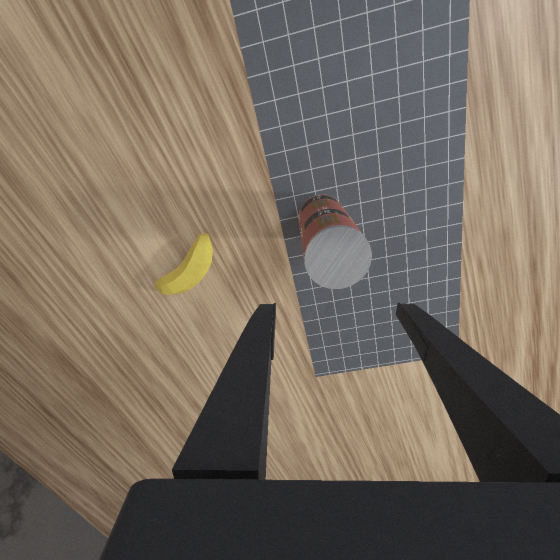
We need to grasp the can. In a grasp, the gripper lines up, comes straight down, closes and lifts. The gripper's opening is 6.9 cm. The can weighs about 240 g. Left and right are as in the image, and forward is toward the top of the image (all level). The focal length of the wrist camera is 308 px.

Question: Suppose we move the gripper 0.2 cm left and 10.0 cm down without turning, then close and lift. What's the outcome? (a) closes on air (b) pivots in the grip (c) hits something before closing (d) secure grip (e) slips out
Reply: c
